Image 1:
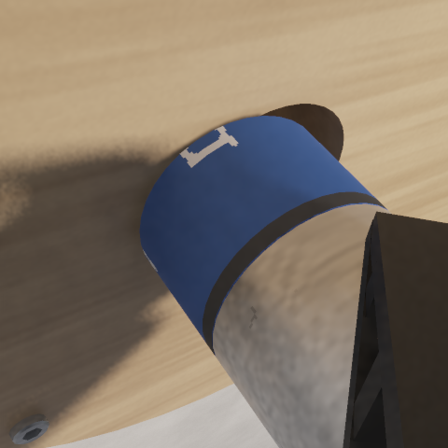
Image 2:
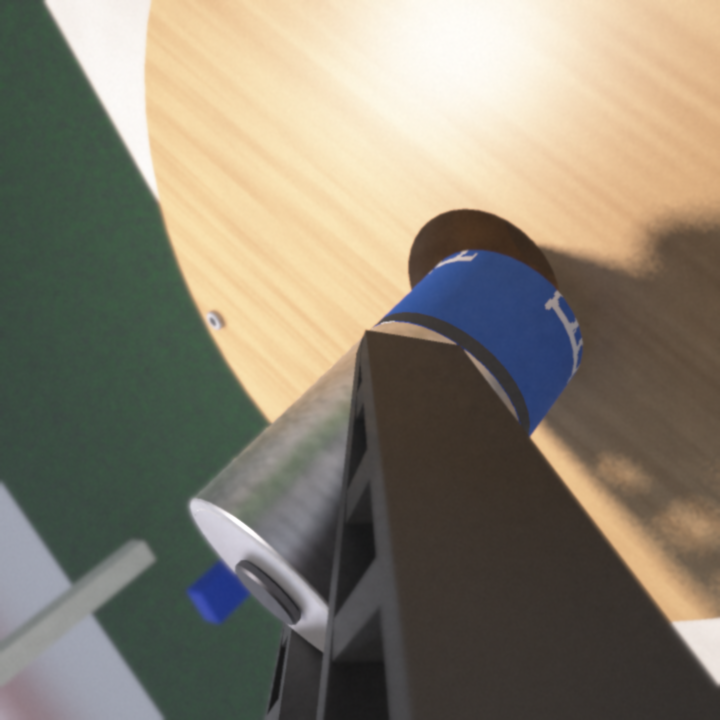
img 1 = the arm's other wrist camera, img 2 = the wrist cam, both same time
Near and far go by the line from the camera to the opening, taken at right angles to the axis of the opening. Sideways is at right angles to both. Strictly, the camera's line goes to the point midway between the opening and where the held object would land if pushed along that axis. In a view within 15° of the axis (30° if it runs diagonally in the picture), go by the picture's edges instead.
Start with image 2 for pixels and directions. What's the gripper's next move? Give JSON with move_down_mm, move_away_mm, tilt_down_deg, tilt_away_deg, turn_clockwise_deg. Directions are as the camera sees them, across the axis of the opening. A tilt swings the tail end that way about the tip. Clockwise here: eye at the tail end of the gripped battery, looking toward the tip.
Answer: {"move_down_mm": -5.9, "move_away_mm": 0.3, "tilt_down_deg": -4, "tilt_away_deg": -7, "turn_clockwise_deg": 0}
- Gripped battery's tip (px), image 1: (235, 201)
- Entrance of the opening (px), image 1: (264, 183)
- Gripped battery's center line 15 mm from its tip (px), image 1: (299, 277)
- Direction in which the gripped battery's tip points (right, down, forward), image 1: [-0.60, -0.62, 0.50]
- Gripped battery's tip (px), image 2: (500, 323)
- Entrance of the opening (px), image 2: (478, 291)
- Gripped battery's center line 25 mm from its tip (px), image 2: (404, 434)
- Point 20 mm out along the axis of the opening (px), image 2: (402, 356)
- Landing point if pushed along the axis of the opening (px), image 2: (506, 318)
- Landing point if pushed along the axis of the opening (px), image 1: (227, 192)
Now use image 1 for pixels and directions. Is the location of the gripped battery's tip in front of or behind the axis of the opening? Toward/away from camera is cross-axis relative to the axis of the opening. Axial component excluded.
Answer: In front
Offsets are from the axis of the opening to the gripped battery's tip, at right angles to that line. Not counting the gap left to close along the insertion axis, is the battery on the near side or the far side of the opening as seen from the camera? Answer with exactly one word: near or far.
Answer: near
